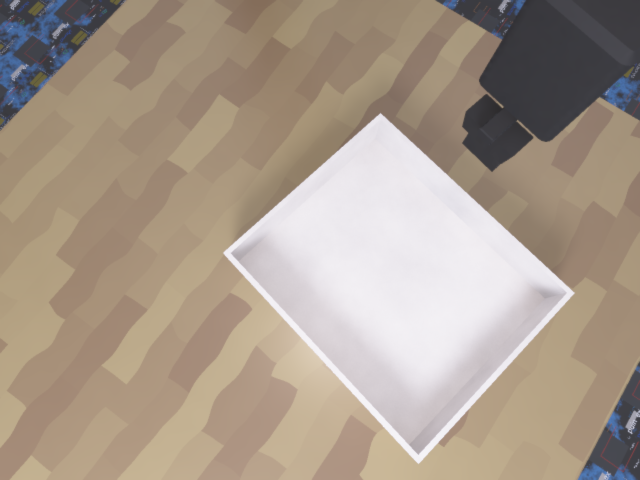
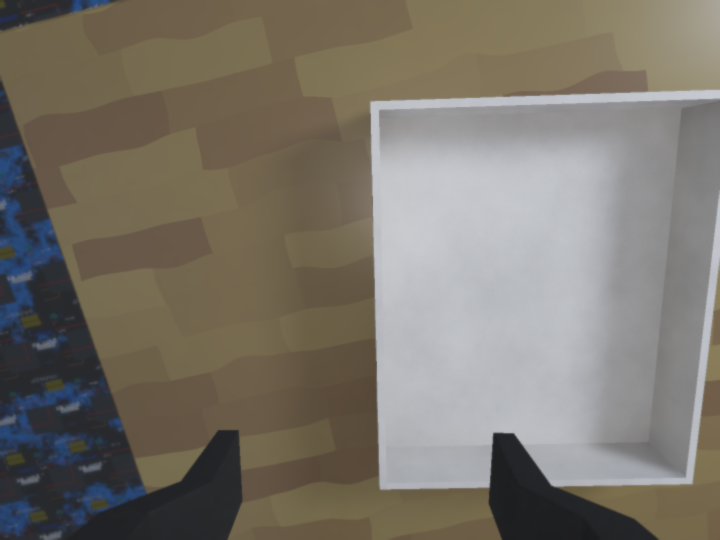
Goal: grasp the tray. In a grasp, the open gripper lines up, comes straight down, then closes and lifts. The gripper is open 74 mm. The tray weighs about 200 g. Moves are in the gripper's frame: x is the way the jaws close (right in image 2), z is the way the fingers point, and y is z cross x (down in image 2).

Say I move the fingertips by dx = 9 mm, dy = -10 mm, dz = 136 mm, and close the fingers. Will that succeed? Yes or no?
Yes

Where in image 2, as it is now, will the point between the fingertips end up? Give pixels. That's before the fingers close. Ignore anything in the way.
[382, 307]

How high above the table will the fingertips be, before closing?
20 mm
